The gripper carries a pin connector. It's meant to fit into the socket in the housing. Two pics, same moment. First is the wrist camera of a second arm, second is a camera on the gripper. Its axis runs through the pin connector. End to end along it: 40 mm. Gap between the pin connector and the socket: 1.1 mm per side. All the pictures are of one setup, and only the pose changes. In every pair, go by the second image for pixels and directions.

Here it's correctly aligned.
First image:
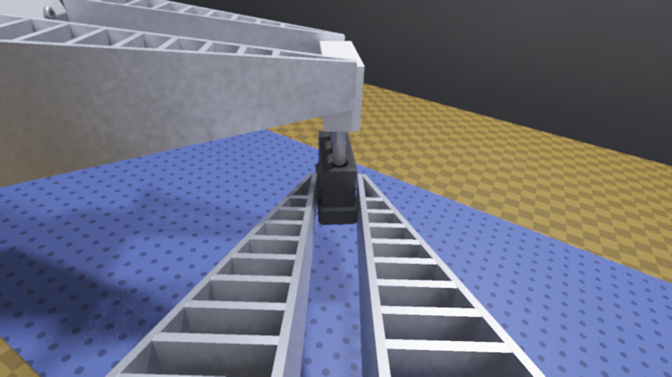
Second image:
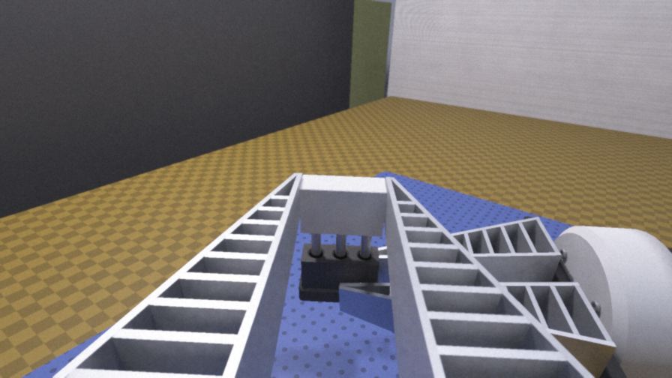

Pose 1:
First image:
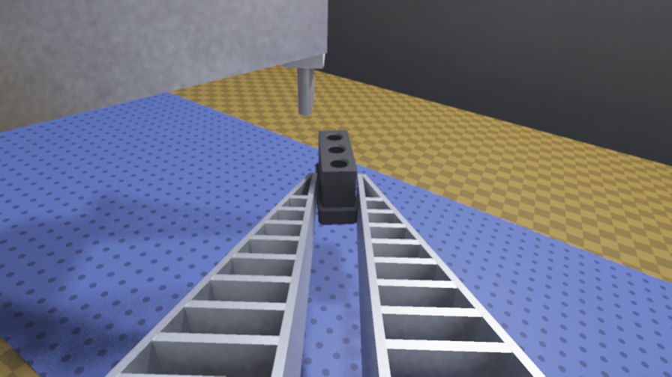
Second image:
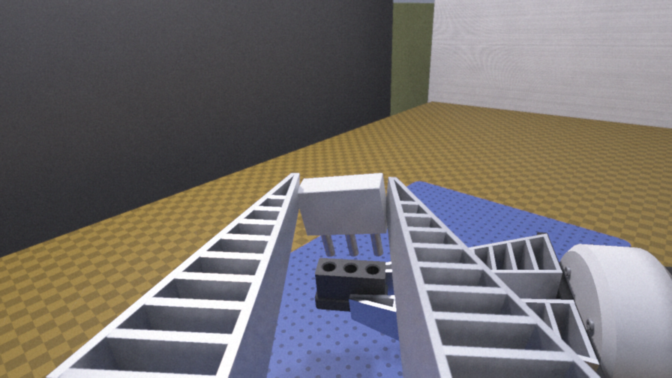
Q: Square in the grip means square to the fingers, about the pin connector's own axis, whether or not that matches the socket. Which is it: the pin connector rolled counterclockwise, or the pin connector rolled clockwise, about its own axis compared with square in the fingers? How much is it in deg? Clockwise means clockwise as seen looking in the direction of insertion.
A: Clockwise, 10°
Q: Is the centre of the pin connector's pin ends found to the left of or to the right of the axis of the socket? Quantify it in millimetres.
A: Right, 2.1 mm
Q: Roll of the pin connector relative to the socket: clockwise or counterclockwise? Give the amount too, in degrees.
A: Clockwise, 4°
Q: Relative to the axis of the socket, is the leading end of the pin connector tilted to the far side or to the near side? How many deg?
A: Near side, 1°
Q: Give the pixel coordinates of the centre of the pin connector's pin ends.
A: (354, 253)

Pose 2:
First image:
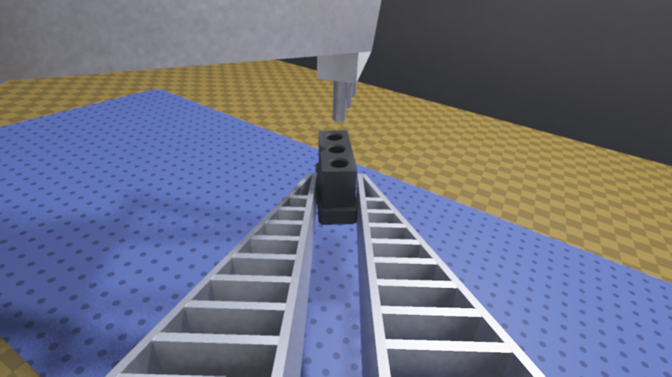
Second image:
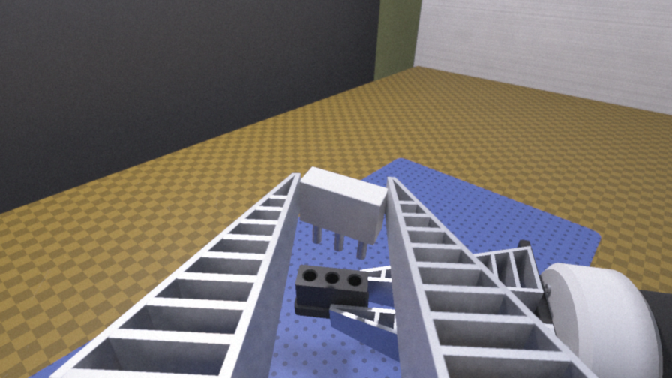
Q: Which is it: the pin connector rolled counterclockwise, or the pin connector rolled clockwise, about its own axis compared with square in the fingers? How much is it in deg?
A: Clockwise, 21°
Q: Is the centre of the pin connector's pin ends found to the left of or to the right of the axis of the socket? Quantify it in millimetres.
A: Right, 2.9 mm
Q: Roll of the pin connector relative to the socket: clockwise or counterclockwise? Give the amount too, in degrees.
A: Clockwise, 16°
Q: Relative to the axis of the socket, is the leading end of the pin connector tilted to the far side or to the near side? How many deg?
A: 0°
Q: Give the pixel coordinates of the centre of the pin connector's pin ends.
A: (338, 248)

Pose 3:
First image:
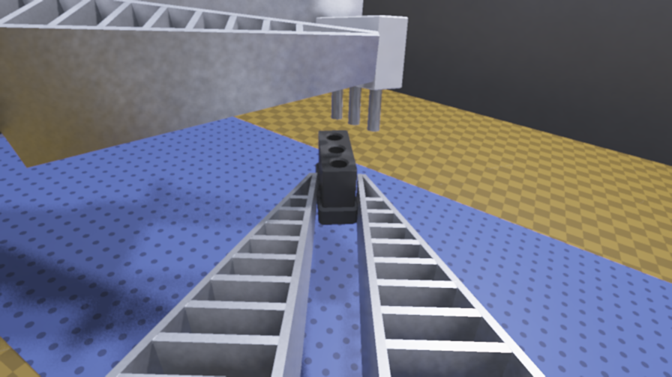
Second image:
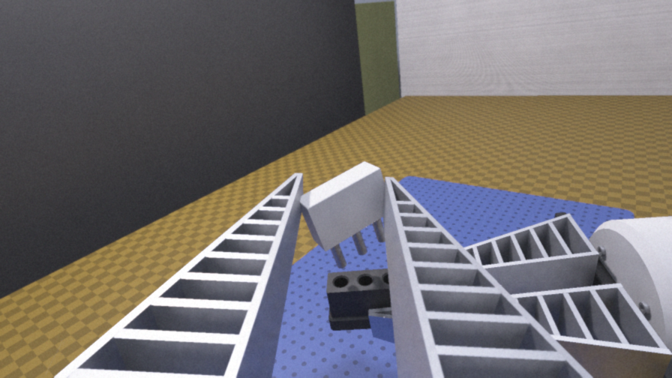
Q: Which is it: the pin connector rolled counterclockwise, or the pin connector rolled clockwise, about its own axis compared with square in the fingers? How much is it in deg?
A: Counterclockwise, 31°
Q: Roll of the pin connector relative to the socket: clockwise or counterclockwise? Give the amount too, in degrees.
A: Counterclockwise, 31°
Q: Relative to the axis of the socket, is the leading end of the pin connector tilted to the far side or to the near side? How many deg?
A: Near side, 1°
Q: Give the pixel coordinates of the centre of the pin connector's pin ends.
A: (362, 252)

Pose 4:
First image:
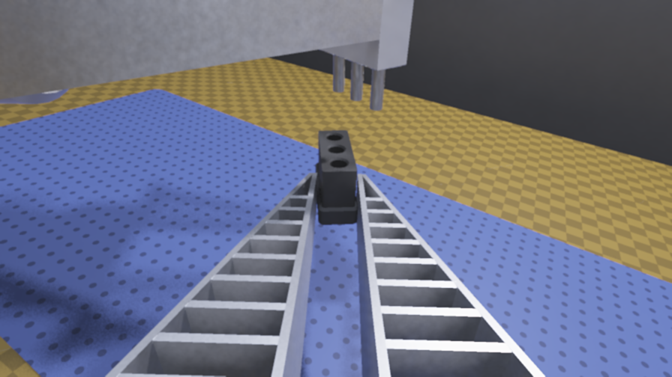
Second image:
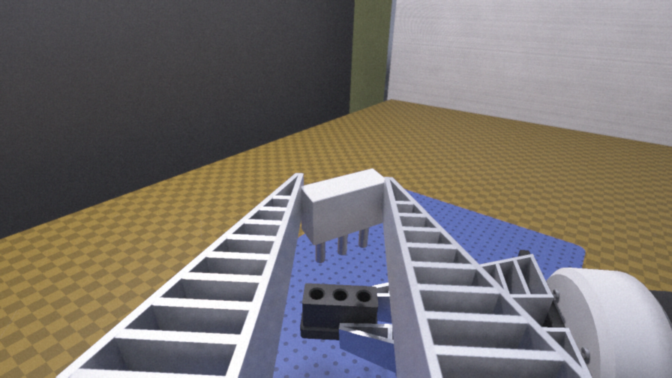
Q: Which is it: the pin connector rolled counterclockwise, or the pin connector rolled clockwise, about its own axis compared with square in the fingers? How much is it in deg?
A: Counterclockwise, 30°
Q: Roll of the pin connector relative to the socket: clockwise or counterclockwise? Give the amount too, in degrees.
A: Counterclockwise, 30°
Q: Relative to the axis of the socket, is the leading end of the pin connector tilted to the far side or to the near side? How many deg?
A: Far side, 1°
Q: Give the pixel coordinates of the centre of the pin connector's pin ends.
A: (342, 252)
